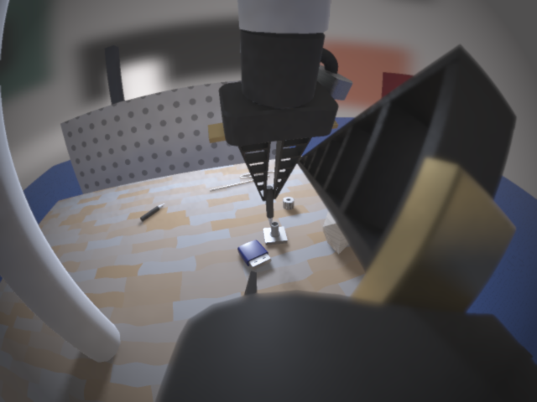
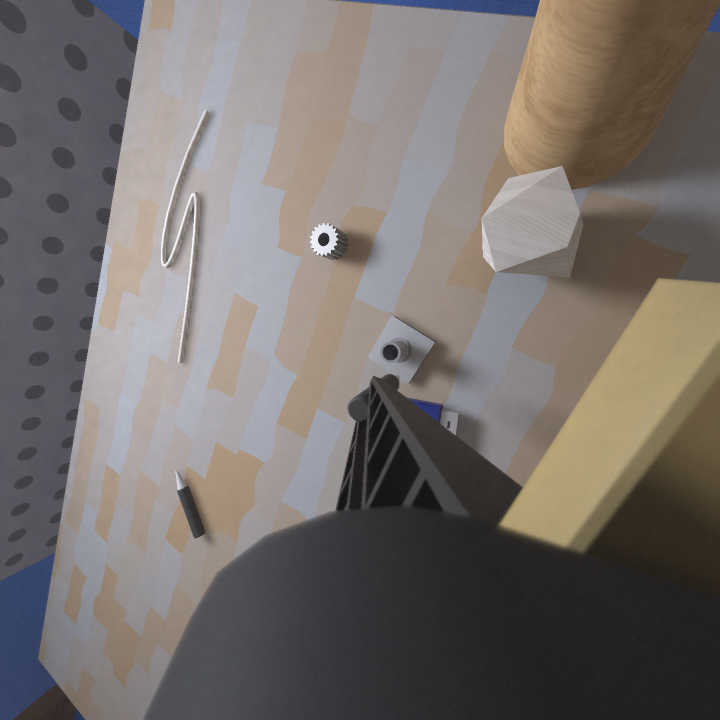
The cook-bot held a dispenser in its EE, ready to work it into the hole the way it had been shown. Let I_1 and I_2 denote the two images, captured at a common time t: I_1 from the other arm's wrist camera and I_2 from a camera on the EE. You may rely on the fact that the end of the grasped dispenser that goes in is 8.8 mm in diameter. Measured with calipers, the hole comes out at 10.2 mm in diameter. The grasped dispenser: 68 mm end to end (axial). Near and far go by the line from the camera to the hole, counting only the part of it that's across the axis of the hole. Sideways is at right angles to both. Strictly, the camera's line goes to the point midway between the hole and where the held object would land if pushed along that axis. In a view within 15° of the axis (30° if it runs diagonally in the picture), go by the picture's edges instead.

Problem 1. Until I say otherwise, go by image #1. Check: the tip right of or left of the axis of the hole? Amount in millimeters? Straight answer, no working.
6 mm left
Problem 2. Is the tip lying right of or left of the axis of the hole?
Left
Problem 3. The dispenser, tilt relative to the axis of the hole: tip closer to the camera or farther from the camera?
Farther
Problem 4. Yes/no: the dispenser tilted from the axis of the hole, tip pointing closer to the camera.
No
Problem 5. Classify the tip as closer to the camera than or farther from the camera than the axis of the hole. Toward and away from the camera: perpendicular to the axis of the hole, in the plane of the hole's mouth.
Closer
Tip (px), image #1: (270, 225)
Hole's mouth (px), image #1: (274, 223)
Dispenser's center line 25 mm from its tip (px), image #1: (270, 212)
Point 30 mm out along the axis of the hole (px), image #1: (274, 208)
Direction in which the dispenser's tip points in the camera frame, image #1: [0.05, 0.81, 0.59]
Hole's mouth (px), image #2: (390, 352)
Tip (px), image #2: (398, 376)
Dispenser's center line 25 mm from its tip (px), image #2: (387, 385)
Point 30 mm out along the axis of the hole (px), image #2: (373, 356)
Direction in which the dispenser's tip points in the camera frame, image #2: [0.34, -0.15, 0.93]
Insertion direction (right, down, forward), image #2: [0.39, -0.10, 0.92]
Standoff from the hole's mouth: 8 mm
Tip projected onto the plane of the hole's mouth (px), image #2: (401, 374)
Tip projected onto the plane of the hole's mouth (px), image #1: (270, 229)
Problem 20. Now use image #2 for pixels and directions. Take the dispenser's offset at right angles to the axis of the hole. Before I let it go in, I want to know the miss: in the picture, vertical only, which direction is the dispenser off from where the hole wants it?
Down
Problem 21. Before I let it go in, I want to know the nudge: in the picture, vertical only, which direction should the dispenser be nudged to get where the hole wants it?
Up
